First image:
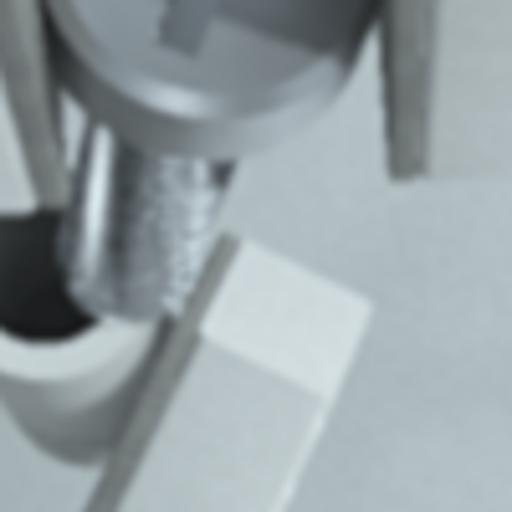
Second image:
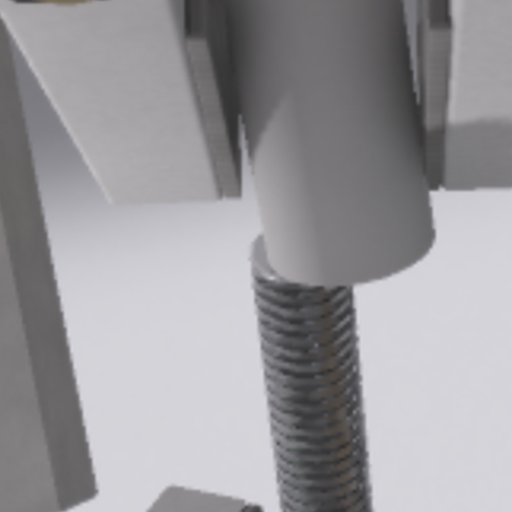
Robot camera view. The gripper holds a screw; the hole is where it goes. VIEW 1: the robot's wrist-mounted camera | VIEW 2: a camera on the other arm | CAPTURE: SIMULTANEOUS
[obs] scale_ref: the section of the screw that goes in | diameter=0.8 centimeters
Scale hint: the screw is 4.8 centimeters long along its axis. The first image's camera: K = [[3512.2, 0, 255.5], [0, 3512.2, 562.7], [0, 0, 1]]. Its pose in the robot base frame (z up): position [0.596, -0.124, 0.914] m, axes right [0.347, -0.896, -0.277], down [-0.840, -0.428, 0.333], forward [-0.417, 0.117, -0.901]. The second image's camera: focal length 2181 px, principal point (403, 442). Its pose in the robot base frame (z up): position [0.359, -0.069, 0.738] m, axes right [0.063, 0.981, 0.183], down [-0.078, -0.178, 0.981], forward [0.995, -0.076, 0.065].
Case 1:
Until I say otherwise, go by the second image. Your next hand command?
Swing the screw's rear end 3.4° to the right and 9.4° nearer to the camera, pivoting on its tip. Move the screw 4.0 mm to the right and 2.5 mm nearer to the camera. Then push it straight in.
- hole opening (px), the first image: (44, 266)
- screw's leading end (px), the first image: (127, 260)
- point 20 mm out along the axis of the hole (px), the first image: (13, 198)
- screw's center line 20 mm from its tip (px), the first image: (158, 148)
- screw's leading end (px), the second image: (299, 247)
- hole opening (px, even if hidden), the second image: (351, 244)
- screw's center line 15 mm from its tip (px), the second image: (314, 395)
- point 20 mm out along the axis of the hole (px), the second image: (387, 463)
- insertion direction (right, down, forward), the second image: [-0.13, -0.83, -0.54]
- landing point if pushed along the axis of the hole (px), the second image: (297, 238)
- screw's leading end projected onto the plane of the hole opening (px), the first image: (128, 262)

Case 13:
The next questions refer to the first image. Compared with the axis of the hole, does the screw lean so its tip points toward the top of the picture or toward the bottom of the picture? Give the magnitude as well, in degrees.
down, 6.4°

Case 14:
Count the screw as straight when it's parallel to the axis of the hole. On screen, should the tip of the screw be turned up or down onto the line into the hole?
up

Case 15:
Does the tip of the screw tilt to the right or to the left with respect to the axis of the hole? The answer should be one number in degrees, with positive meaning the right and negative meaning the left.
-7.7
